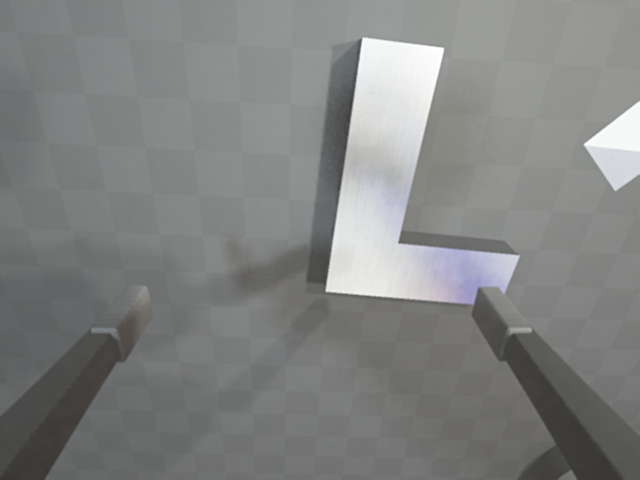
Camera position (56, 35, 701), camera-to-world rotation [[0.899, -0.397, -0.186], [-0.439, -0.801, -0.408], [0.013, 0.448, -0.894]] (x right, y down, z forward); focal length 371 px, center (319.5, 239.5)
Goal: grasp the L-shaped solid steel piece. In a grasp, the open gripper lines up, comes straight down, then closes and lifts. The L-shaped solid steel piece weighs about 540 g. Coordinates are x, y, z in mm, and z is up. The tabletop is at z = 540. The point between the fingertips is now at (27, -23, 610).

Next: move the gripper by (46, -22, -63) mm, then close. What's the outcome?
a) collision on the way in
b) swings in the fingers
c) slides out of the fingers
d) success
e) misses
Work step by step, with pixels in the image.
Open fingertips: (320, 216) and (531, 217)
Their height above the table: 7 mm
Way in: clear.
The fingers overlap it by 8 mm from their tips.
Width at the pads: 28 mm
Once gripped, the pads press on it head-on.
Weight: about 540 g
Center of mass: (400, 214), 14 mm horizontally from the middle of where it's gripped
The pads can hold that.
Answer: d

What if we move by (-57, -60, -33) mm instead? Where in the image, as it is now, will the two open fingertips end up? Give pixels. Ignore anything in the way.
(159, 397) and (362, 396)

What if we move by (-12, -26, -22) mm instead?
(190, 328) and (440, 328)

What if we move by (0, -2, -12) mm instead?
(169, 282) and (461, 283)

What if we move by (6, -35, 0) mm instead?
(231, 371) and (519, 370)
